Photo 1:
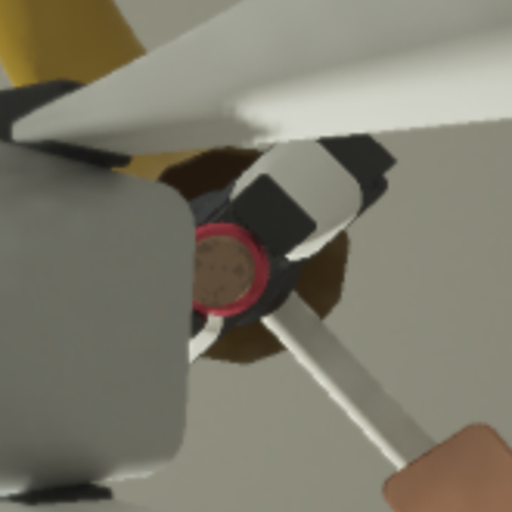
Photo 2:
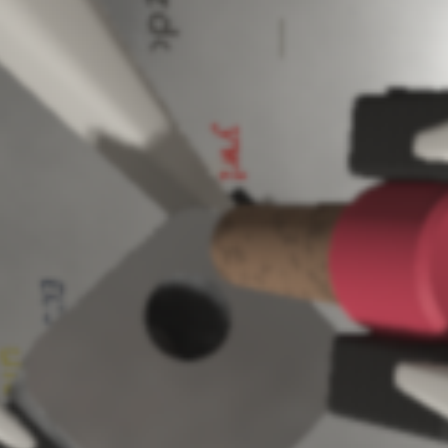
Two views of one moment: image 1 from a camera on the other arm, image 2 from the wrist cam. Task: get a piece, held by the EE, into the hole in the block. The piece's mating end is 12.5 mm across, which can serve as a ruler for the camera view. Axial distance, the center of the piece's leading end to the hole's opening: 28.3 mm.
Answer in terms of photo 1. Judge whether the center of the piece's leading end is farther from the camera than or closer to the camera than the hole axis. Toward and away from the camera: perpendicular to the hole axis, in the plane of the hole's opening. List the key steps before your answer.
Photo 1: tip at (214, 273), hole at (109, 292)
Photo 2: tip at (244, 245), hole at (188, 317)
Let g be the gap along the axis, d the offset away from photo 1's camera, and s the offset downward in photo 1
s ≈ -4.8 mm
In photo 1 it looks 16.3 mm out along the axis: 0.53 g - 0.85 d - 0.02 s = 16.3
In photo 2 it looks -1.9 mm across the axis (down is positive): 0.99 d + 0.11 s = -1.9
Solving: g = 28.4 mm, d = -1.4 mm
=> closer

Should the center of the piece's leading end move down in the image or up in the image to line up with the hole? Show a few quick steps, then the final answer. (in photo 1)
Tip at (214, 273), hole at (109, 292)
Gap along the axis ≈ 28.3 mm
Pushed straight in, it lands at (122, 260)
Its miss has a component of 33.9 px up in the image
Scale that way ≈ 7.0 px/mm
Offset = 33.9 / 7.0 = 4.8 mm
=> down

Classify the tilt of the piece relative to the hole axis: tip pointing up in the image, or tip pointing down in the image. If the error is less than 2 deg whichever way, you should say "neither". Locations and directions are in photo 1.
down

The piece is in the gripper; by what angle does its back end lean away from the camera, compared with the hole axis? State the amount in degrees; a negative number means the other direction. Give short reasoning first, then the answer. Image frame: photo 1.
Tip at (214, 273)
30 mm back along its center line: (219, 269)
If it were straight, that would be at (291, 284)
The difference has a component of 65.8 px farther from the camera
At about 5.12 px/mm, that's 65.8 / 5.12 = 12.9 mm
Its back end leans asin(12.9 / 30) = 25° that way, so its tip points closer to the camera
=> 25
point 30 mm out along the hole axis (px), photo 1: (207, 302)
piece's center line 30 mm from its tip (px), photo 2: (390, 257)
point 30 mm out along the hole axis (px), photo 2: (232, 276)
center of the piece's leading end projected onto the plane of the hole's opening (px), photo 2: (201, 287)

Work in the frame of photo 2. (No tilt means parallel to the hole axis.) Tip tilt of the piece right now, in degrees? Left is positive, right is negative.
+21°

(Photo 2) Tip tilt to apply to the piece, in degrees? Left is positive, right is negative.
-21°

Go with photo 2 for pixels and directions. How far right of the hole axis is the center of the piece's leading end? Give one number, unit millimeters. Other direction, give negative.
1.9

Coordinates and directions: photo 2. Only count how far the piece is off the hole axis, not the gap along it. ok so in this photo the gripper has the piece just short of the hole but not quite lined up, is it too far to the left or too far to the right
too far to the right

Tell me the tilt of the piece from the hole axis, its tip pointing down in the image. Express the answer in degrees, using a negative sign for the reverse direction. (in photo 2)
-14
